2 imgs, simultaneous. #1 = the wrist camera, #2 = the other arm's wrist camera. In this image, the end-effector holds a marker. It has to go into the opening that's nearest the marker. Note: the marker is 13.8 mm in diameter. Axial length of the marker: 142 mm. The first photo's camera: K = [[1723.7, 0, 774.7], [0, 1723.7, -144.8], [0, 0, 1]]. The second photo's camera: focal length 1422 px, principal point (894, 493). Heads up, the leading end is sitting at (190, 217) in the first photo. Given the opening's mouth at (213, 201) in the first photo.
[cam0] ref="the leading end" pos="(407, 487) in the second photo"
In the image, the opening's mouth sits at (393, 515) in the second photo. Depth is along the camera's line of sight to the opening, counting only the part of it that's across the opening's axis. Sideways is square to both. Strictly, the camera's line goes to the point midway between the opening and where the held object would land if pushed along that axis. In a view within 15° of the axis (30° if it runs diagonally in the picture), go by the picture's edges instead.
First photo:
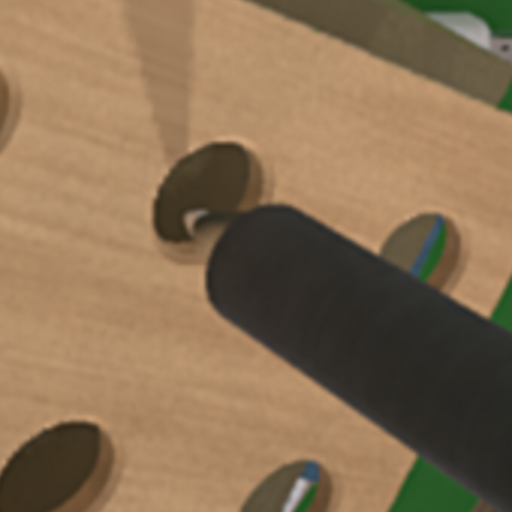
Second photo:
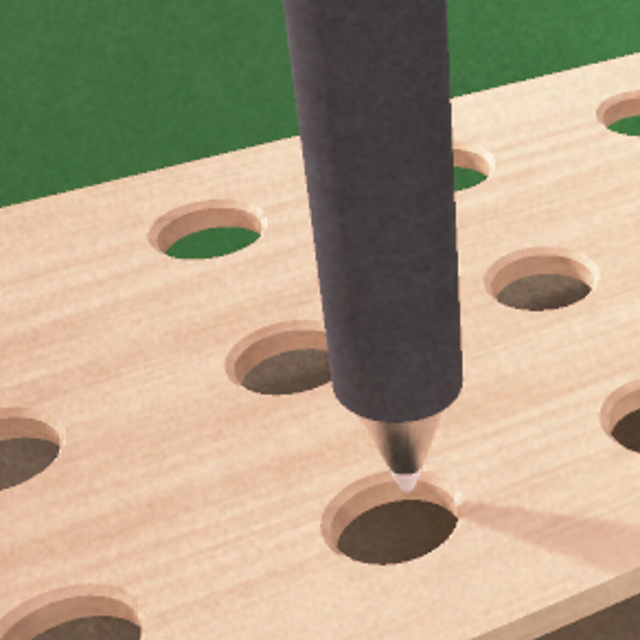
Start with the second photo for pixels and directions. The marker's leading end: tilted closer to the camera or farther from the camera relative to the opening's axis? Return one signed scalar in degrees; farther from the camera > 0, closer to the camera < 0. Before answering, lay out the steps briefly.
Leading end at (407, 487)
50 mm back along its center line: (375, 117)
If it were straight, that would be at (317, 103)
The difference has a component of 17.8 px closer to the camera
At about 5.06 px/mm, that's 17.8 / 5.06 = 3.5 mm
Its rear end leans asin(3.5 / 50) = 4° that way, so its leading end points farther from the camera
Answer: 4
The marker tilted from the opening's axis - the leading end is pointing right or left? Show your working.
Leading end at (407, 487)
50 mm back along its center line: (375, 117)
If it were straight, that would be at (317, 103)
The difference has a component of 53.4 px right
At about 11.02 px/mm, that's 53.4 / 11.02 = 4.8 mm
Its rear end leans asin(4.8 / 50) = 6° that way, so its leading end points left
Answer: Left
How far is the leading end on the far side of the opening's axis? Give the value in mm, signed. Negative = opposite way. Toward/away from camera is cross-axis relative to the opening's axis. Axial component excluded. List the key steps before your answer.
The second photo: leading end at (407, 487), opening at (393, 515)
The first photo: leading end at (190, 217), opening at (213, 201)
Let g be the gap along the axis, d the offset away from the second photo's camera, and s the offset to the right in the second photo
s ≈ 2.3 mm
In the second photo it looks 2.8 mm out along the axis: 0.74 g + 0.67 d - 0.01 s = 2.8
In the first photo it looks 3.0 mm across the axis (down is positive): 1.0 d + 0.06 s = 3.0
Solving: g = 1.2 mm, d = 2.9 mm
Answer: 2.9
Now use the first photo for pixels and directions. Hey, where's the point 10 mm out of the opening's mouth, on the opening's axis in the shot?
(257, 235)
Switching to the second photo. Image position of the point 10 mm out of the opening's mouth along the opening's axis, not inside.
(377, 451)
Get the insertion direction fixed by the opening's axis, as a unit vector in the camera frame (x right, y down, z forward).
[-0.06, 0.73, 0.68]
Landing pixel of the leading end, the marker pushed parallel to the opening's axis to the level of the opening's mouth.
(409, 495)
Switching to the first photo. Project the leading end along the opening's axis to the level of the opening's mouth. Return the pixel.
(184, 213)
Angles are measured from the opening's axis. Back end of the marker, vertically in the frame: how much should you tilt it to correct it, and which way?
4°, down
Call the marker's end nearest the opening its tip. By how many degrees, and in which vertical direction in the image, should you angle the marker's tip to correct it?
4° up
